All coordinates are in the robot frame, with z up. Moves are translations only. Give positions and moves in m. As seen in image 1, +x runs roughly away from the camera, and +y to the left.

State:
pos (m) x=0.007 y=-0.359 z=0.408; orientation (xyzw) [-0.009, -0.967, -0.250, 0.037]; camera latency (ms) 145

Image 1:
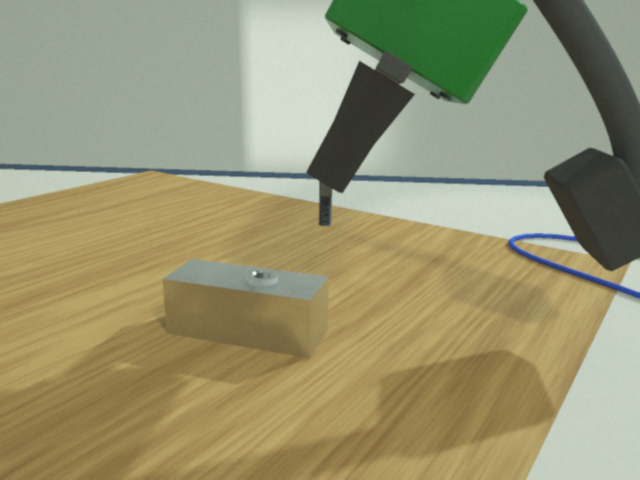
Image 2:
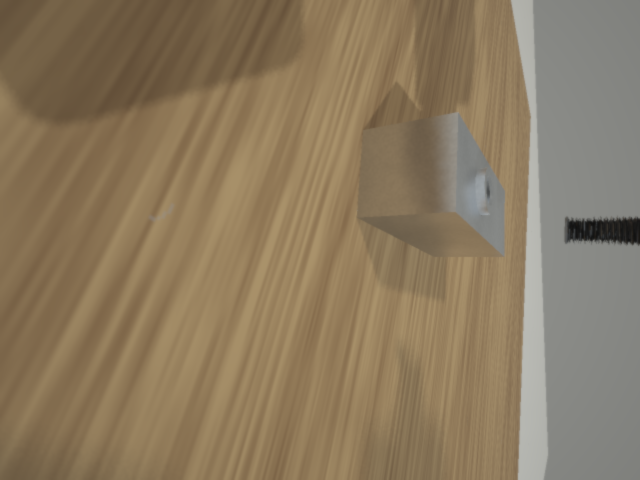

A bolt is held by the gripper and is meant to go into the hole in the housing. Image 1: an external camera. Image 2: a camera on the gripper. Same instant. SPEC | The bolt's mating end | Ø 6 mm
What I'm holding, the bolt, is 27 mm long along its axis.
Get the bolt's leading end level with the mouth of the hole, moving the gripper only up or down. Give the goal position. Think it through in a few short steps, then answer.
Now at x=0.007 y=-0.359 z=0.408
Move by x=0.000 y=0.000 z=-0.019
x: 0.007 + 0.000 = 0.007
y: -0.359 + 0.000 = -0.359
z: 0.408 - 0.019 = 0.389
So: x=0.007 y=-0.359 z=0.389
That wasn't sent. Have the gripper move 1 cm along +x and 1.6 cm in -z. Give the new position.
x=0.017 y=-0.359 z=0.392
